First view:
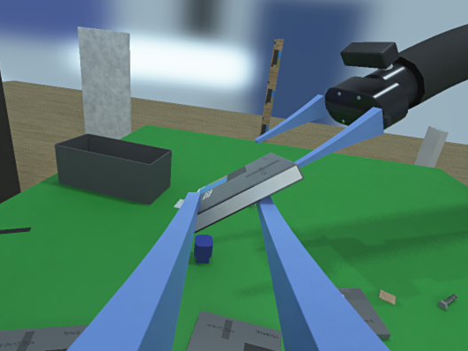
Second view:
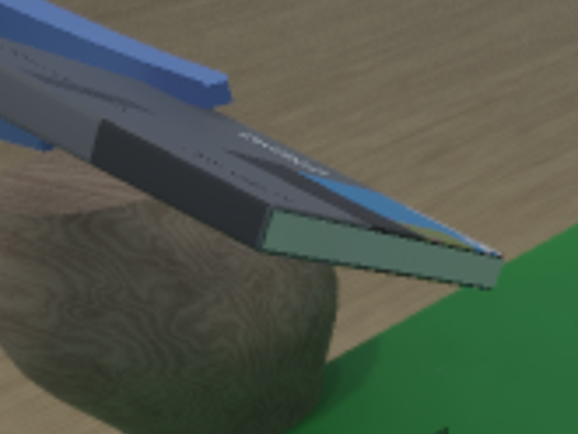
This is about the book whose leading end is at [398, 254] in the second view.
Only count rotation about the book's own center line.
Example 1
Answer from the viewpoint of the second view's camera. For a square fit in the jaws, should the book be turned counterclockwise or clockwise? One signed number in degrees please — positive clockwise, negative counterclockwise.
-27

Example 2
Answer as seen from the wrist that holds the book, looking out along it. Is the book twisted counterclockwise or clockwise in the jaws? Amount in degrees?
27 degrees counterclockwise
